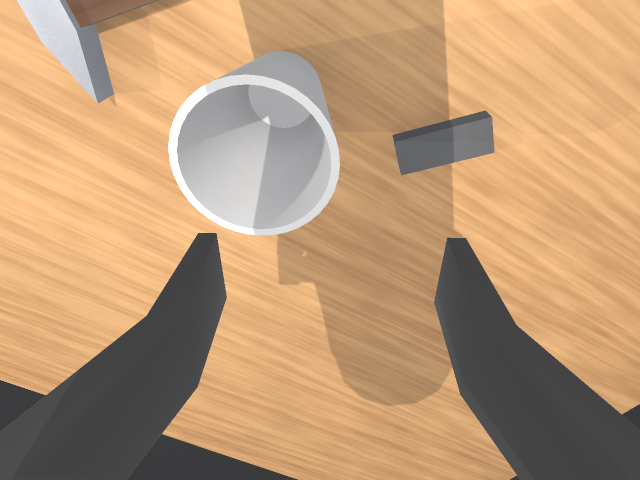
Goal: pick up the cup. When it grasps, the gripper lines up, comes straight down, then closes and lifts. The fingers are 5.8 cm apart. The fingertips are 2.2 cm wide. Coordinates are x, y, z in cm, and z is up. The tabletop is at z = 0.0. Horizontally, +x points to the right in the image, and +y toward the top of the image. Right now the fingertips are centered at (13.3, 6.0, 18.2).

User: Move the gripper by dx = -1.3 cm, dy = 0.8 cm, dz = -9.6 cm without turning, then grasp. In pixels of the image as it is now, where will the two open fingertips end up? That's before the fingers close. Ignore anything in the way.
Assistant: (238, 122) and (368, 123)

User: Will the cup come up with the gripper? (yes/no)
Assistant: yes

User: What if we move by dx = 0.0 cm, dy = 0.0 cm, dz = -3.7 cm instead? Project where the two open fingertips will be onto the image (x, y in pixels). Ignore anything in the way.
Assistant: (246, 200) and (417, 203)

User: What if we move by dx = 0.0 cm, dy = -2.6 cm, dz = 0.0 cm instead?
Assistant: (233, 336) and (426, 341)

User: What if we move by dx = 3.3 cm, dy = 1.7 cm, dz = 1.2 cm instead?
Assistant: (351, 241) and (621, 246)

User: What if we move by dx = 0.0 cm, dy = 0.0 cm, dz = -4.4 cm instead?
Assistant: (250, 191) and (414, 194)
